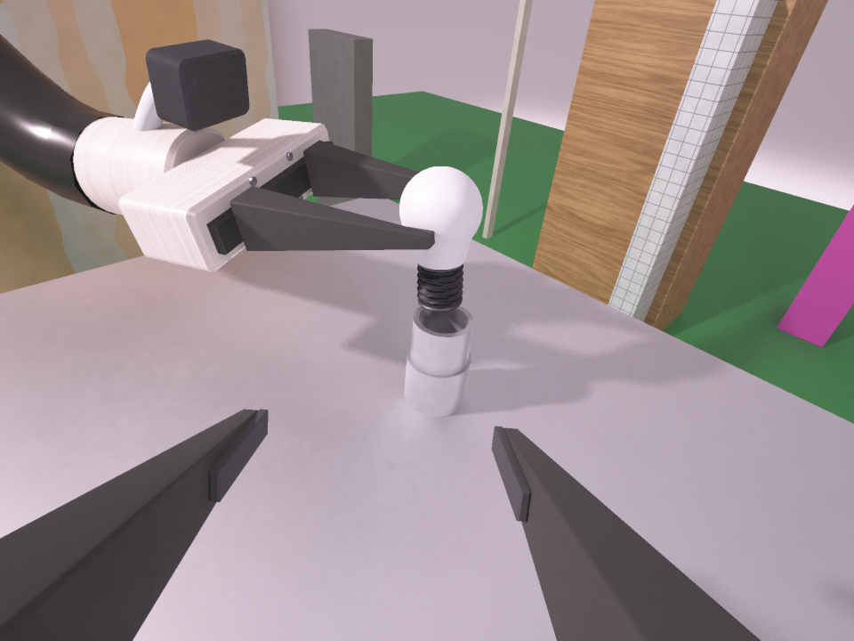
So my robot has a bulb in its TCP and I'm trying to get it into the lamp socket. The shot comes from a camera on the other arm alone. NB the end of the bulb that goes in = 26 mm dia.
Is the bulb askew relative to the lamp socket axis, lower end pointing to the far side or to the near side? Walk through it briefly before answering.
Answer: Lower end at (439, 301)
50 mm back along its center line: (440, 216)
If it were straight, that would be at (449, 219)
The difference has a component of 2.5 px to the far side
At about 0.79 px/mm, that's 2.5 / 0.79 = 3.2 mm
Its top leans asin(3.2 / 50) = 4° that way, so its lower end points to the near side
So: Near side

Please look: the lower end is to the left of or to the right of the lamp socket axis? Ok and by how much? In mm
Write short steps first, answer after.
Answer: Lower end at (439, 301), lamp socket at (443, 318)
Gap along the axis ≈ 4.6 mm
Pushed straight in, it lands at (439, 308)
Its miss has a component of 5.7 px left
Scale that way ≈ 1.77 px/mm
Offset = 5.7 / 1.77 = 3.2 mm
So: 3.2 mm left

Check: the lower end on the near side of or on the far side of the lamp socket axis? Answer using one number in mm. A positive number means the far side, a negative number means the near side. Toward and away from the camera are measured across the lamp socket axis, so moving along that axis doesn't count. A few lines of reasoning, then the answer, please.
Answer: Lower end at (439, 301), lamp socket at (443, 318)
Gap along the axis ≈ 4.6 mm
Pushed straight in, it lands at (439, 308)
Its miss has a component of 9.6 px to the far side
Scale that way ≈ 1.0 px/mm
Offset = 9.6 / 1.0 = 9.6 mm
So: +9.6

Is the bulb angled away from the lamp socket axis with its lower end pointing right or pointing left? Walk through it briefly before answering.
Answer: Lower end at (439, 301)
50 mm back along its center line: (440, 216)
If it were straight, that would be at (449, 219)
The difference has a component of 8.4 px left
At about 1.96 px/mm, that's 8.4 / 1.96 = 4.3 mm
Its top leans asin(4.3 / 50) = 5° that way, so its lower end points right
So: Right

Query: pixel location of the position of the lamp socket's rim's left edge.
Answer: (419, 315)

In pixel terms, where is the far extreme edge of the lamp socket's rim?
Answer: (445, 305)

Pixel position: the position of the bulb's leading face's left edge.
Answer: (419, 300)

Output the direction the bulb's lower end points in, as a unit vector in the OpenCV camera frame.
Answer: [0.00, 0.85, 0.52]

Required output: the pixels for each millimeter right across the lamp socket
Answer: 1.8
